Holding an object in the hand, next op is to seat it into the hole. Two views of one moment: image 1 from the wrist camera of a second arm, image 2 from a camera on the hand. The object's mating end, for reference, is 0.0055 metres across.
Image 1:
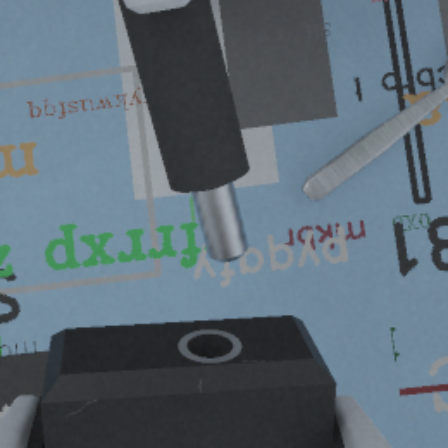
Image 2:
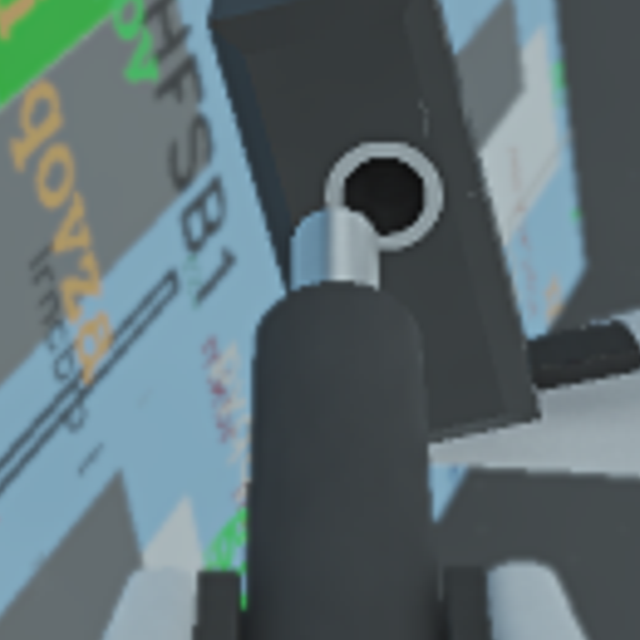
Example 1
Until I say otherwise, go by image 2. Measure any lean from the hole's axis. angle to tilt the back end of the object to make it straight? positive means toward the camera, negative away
+14°
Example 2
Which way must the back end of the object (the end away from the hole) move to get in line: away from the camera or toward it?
Toward it
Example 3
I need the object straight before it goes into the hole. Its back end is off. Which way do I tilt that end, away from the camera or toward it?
Toward the camera.
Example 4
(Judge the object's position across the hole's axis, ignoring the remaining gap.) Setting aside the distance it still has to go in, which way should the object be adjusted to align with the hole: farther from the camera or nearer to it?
Farther
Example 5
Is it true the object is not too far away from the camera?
Yes
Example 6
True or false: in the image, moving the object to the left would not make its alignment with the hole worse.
False
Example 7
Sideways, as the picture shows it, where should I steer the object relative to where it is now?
Further right
